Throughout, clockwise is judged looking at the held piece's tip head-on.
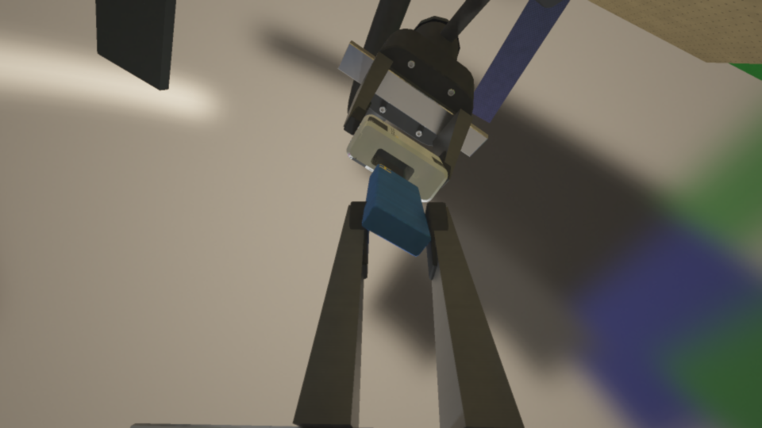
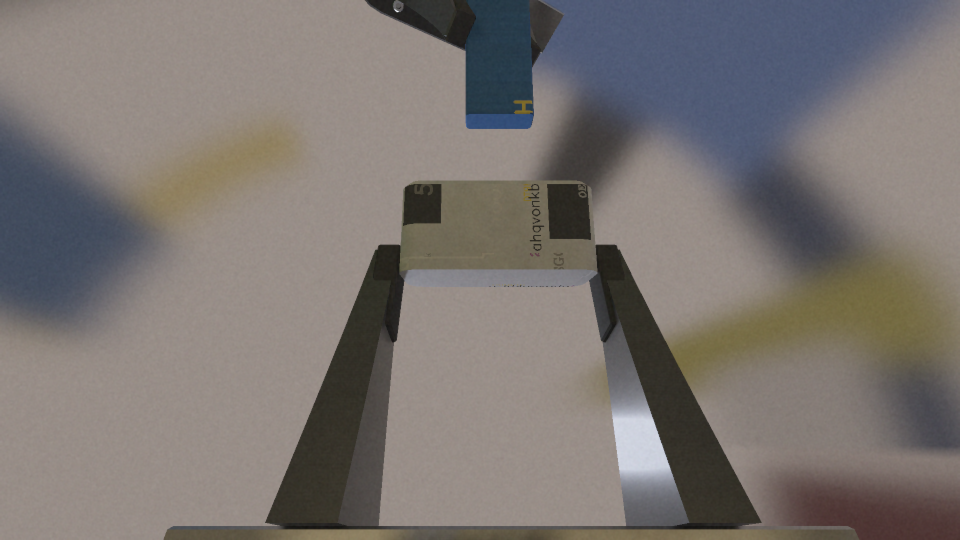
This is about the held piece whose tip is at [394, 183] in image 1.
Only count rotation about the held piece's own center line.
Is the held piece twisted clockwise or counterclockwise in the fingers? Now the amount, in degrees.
counterclockwise, 32°
